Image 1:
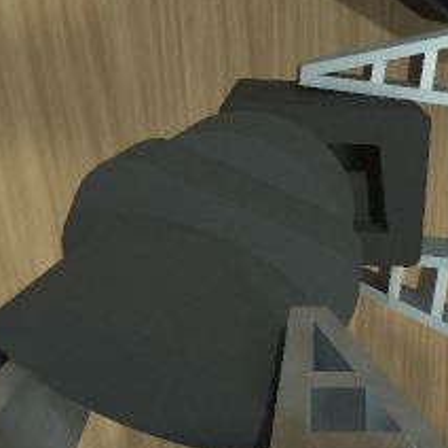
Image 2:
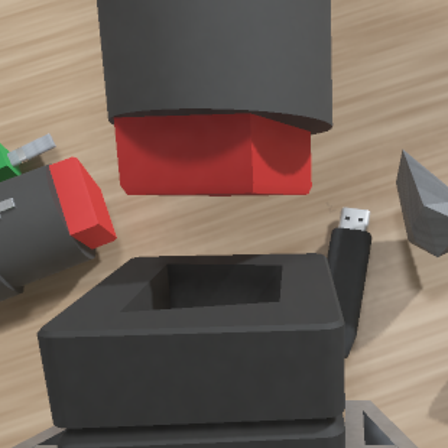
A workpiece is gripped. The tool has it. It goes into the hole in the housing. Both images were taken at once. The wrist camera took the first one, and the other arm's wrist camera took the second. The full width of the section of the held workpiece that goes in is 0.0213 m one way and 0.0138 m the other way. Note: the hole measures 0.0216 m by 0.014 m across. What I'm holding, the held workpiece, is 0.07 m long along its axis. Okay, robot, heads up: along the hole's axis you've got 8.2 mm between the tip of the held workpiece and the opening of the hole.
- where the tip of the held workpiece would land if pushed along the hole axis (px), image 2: [235, 265]
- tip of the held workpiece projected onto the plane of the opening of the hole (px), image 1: [267, 176]
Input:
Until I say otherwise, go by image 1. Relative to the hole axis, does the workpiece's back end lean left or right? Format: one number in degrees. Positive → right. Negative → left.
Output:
-6
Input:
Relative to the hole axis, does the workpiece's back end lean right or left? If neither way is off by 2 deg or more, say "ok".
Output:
left
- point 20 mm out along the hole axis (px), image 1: [327, 217]
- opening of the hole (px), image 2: [214, 282]
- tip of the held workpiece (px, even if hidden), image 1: [265, 187]
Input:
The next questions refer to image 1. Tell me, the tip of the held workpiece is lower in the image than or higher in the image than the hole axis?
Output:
higher
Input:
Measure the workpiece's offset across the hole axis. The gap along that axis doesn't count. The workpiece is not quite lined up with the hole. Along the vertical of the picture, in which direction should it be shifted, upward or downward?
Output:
Downward
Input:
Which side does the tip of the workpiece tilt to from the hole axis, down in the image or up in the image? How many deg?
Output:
0 deg
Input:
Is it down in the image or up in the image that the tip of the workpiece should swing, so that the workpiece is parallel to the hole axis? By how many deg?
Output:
0 deg
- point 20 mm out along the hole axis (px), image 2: [198, 76]
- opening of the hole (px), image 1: [322, 187]
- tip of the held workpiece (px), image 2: [230, 194]
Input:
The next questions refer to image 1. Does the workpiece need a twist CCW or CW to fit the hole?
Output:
It needs a 22° twist CCW.
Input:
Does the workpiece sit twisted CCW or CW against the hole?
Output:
It sits twisted 22° CW.
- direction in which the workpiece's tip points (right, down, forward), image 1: [0.03, -0.28, 0.96]
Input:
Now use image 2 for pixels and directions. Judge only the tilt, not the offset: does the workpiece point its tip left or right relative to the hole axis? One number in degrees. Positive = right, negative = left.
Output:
-1
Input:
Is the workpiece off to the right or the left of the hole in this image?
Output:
The right
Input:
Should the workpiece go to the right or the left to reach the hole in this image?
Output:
The left
